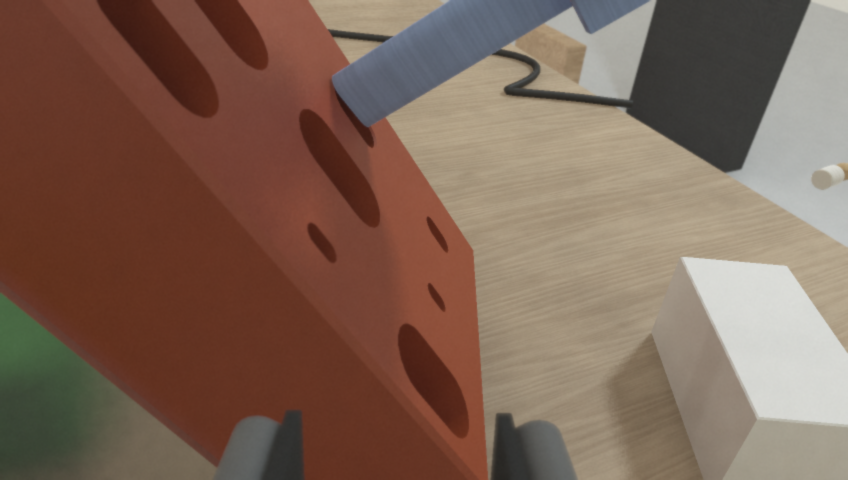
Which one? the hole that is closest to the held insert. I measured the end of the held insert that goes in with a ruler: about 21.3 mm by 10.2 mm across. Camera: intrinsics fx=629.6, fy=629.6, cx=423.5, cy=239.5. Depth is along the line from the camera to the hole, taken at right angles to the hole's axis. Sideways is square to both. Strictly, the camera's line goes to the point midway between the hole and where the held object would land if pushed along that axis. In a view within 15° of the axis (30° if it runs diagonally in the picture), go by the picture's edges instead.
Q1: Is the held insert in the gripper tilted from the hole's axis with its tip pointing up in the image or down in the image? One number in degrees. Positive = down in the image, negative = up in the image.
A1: +2
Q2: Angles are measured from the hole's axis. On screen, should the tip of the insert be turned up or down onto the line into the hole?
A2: up
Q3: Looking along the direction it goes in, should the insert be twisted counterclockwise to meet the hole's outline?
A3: No.
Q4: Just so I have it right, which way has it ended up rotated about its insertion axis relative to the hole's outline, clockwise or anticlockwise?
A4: Anticlockwise
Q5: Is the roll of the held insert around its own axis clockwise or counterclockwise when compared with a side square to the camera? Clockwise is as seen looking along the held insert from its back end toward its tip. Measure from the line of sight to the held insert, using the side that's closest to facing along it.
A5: counterclockwise
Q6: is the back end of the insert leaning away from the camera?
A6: no
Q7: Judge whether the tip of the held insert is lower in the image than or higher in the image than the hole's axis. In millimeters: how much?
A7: 5.3 mm higher
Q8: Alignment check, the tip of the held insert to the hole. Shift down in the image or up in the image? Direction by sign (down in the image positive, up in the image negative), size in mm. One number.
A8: +5.3
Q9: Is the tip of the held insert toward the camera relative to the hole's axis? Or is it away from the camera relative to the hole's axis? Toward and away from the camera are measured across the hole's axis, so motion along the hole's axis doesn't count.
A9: toward
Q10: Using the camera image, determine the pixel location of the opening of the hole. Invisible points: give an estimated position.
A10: [356, 117]
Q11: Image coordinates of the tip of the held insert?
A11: [351, 101]
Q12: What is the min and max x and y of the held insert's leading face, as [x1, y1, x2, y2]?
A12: [332, 75, 370, 127]
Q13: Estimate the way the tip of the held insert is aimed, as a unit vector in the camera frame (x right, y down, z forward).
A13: [-0.84, 0.42, 0.35]
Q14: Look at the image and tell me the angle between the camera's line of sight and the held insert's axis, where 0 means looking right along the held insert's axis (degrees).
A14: 70
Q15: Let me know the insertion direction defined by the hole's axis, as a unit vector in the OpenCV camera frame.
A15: [-0.86, 0.40, 0.31]
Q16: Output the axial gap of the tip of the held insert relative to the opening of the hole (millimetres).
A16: 1.7
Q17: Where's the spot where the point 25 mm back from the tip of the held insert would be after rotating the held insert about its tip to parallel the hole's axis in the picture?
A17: [415, 65]
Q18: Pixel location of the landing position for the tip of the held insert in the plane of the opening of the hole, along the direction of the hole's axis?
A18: [347, 103]
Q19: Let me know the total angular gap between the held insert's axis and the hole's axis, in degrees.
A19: 3
